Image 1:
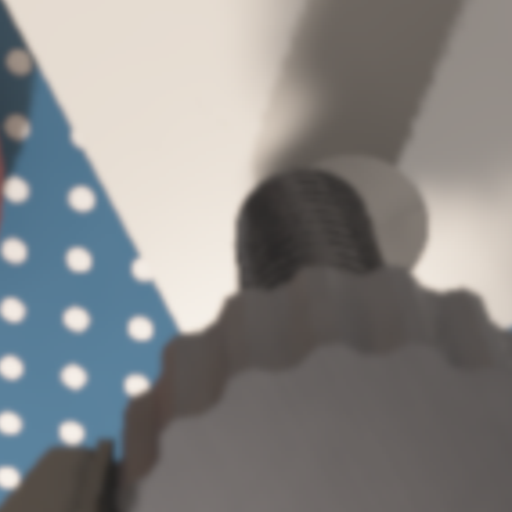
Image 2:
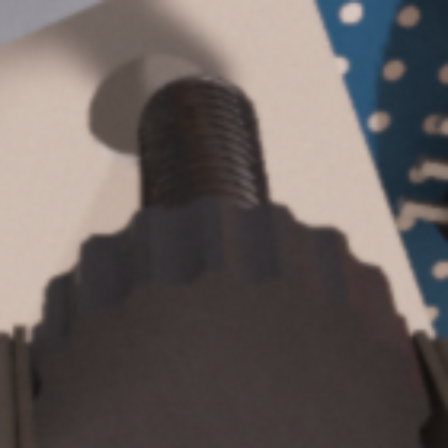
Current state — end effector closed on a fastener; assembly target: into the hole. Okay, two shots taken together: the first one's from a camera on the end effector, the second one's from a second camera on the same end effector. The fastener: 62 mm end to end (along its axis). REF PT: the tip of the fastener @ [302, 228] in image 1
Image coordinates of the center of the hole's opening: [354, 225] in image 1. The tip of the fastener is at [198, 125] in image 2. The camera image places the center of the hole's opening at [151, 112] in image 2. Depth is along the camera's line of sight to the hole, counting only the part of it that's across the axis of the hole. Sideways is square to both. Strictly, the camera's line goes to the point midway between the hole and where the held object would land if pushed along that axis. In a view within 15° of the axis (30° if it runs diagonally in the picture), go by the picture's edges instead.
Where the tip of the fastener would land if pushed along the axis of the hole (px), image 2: [192, 114]
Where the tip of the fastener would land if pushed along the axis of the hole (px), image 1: [305, 218]
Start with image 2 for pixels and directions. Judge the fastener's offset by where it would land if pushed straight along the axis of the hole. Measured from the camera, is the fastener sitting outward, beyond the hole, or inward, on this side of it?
Outward
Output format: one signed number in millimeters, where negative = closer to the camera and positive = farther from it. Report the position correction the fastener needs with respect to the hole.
-3.0
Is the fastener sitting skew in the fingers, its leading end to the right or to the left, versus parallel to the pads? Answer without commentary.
Right
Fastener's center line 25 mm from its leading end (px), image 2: [206, 228]
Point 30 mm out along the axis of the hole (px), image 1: [320, 348]
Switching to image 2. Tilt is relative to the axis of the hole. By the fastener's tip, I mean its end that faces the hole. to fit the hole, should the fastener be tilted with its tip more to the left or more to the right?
left
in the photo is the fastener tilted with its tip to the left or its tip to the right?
right
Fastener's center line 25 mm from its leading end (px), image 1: [320, 333]
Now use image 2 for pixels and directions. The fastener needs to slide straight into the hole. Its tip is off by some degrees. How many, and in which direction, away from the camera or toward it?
6 degrees, away from the camera.
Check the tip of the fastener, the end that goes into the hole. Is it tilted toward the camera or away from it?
Away from it
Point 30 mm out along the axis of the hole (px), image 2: [209, 238]
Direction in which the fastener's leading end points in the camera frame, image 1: [-0.10, -0.36, 0.93]
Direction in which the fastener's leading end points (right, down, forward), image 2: [0.11, -0.46, 0.88]
